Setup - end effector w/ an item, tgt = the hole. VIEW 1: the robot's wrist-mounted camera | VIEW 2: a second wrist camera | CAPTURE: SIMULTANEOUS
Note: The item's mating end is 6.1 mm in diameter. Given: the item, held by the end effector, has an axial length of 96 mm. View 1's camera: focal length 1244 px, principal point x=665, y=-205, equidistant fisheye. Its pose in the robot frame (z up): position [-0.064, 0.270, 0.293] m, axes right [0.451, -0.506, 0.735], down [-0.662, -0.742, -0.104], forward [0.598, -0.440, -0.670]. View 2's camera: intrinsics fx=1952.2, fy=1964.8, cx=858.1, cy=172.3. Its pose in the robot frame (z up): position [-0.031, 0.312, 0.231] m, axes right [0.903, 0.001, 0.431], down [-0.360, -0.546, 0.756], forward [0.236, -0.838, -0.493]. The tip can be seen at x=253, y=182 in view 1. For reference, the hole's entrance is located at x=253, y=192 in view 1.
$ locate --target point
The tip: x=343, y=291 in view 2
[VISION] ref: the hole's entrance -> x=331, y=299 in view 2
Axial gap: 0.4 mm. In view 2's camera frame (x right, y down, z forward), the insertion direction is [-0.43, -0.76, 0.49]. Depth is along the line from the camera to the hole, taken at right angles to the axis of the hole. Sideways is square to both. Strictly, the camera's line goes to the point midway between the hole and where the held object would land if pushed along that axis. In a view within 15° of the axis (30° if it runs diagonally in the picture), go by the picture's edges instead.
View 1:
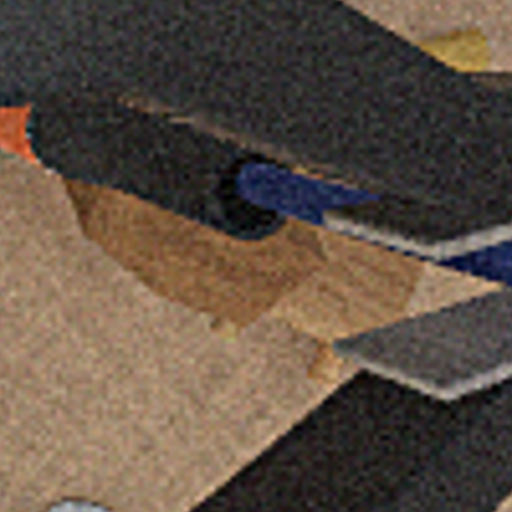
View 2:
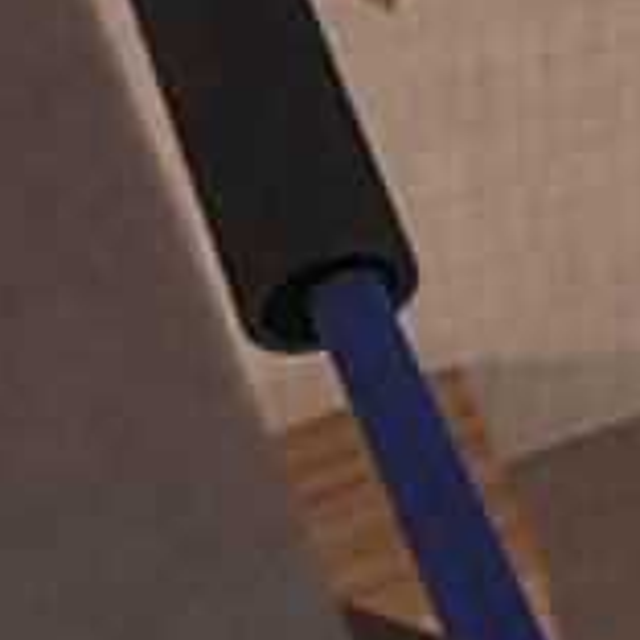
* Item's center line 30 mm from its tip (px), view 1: x=415, y=230
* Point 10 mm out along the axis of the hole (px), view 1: x=294, y=205
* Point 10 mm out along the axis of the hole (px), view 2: x=377, y=421
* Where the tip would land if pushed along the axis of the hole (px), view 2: x=342, y=286
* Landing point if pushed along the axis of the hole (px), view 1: x=252, y=181
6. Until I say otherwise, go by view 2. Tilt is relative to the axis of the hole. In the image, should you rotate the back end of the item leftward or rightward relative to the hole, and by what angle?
Leftward, 2°
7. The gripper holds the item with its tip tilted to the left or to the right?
The tip is tilted to the left.
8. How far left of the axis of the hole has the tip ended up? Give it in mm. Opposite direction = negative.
-1
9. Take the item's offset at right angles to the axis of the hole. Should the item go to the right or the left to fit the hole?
It should go to the left.
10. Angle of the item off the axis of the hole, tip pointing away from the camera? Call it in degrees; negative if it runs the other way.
-5
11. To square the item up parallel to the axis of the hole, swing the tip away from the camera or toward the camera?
Away
